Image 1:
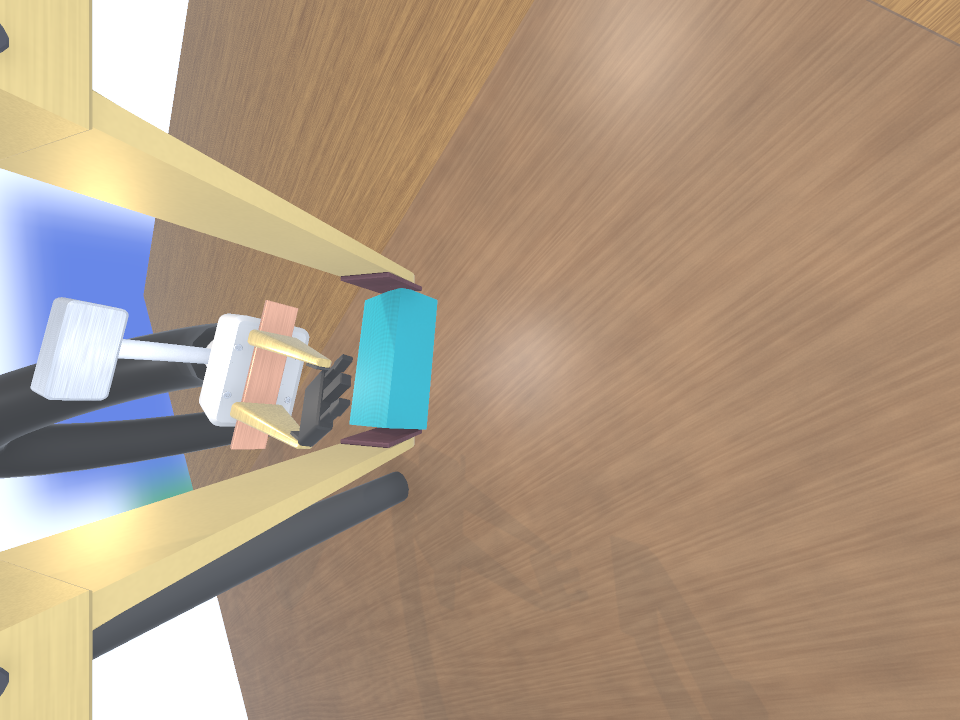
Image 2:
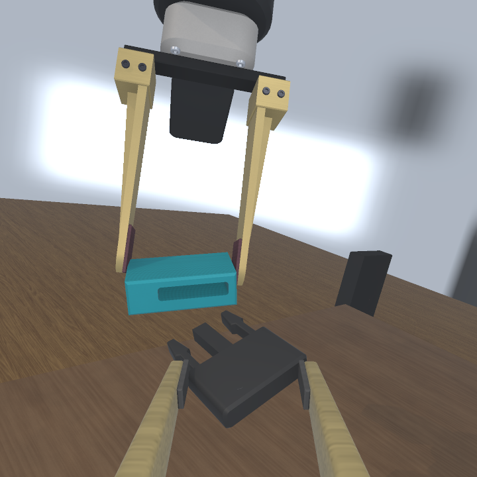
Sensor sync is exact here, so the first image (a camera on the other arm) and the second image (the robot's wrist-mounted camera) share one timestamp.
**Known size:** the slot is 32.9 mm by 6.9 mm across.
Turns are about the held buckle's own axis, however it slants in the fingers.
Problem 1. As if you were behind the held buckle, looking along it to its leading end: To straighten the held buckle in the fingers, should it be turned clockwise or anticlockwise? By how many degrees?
clockwise, 9°

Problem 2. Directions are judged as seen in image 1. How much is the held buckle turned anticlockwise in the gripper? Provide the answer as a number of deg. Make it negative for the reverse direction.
-9

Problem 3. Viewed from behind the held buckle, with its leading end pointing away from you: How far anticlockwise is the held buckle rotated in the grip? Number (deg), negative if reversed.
9
